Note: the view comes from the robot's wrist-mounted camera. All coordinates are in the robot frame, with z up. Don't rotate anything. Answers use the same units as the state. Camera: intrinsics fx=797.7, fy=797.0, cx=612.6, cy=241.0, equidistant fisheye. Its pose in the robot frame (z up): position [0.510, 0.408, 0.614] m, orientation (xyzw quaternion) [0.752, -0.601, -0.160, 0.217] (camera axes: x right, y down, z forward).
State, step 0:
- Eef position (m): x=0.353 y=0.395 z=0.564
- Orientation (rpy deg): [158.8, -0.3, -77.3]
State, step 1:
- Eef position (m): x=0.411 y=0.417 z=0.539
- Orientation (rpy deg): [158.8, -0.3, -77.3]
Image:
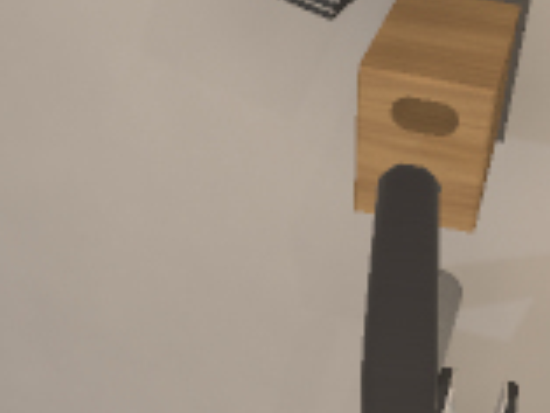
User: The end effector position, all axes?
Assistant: x=0.411 y=0.417 z=0.539
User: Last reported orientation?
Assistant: [158.8, -0.3, -77.3]
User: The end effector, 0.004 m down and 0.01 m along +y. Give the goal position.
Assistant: x=0.411 y=0.427 z=0.535
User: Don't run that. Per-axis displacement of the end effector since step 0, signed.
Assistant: x=0.058 y=0.022 z=-0.025
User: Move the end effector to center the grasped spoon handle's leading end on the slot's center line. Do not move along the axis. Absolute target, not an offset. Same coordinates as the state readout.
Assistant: x=0.419 y=0.417 z=0.541
